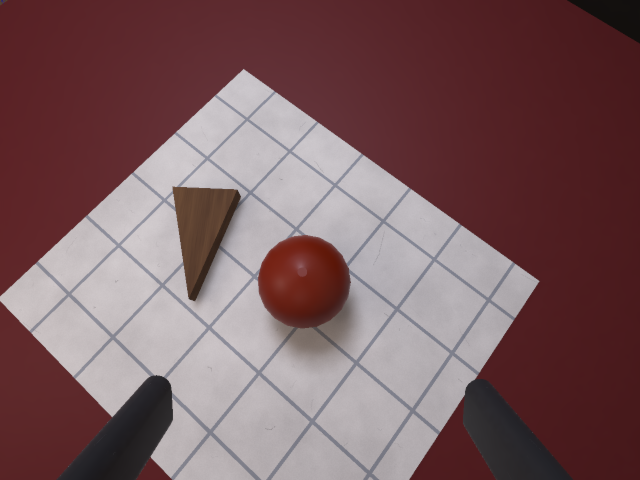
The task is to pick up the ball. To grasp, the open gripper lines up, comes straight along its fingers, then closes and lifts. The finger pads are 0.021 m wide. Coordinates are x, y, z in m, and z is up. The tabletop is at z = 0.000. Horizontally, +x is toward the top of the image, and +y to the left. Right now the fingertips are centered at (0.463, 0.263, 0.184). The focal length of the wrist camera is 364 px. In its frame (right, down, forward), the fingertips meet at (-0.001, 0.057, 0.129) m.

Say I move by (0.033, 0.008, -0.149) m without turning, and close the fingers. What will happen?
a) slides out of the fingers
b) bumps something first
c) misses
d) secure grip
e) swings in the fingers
a
